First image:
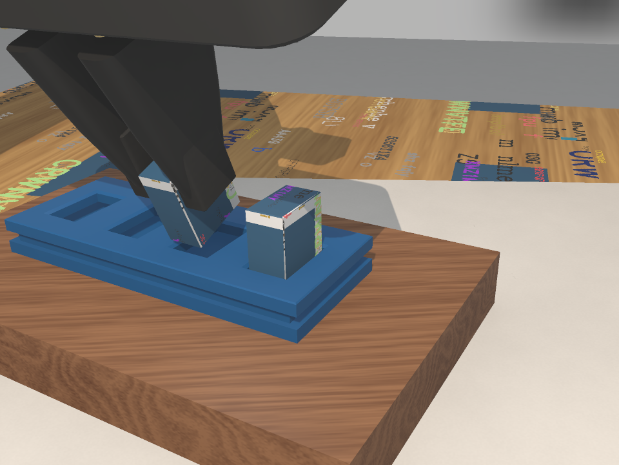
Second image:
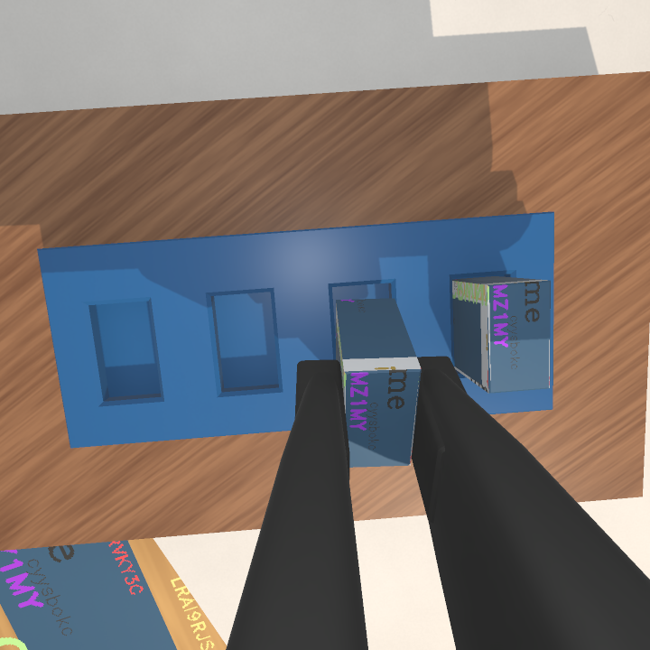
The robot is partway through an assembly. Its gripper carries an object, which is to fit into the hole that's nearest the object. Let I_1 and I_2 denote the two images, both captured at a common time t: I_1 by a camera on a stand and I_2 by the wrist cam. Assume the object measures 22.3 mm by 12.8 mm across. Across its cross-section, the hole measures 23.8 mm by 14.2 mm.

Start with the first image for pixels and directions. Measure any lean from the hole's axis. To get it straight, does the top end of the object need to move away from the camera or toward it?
Away
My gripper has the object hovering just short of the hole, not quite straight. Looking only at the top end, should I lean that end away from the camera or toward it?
Away from the camera.
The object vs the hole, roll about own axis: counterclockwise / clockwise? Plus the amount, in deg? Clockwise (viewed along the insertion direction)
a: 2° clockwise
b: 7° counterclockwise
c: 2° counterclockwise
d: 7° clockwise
a
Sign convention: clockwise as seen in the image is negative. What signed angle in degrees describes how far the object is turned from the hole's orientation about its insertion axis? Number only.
-2
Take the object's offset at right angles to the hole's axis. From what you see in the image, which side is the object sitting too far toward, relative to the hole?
The left
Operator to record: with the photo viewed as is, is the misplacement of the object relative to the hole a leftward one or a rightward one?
Leftward
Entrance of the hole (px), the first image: [211, 236]
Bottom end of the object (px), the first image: [206, 221]
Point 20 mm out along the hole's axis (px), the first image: [206, 180]
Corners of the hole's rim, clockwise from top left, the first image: [171, 246], [216, 219], [249, 227], [206, 256]
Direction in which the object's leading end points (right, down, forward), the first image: [0.23, 0.71, 0.67]
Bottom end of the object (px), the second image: [363, 342]
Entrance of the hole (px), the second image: [364, 334]
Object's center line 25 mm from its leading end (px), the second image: [378, 414]
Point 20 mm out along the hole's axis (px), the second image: [377, 350]
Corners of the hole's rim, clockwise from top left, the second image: [332, 287], [391, 282], [396, 379], [338, 384]
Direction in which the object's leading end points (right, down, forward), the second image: [-0.02, -0.50, 0.86]
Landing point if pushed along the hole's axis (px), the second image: [360, 337]
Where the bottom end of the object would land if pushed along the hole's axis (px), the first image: [207, 237]
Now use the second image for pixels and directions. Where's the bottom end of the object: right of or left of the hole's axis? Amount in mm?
Left, 1.0 mm
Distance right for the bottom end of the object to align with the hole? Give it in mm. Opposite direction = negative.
1.0
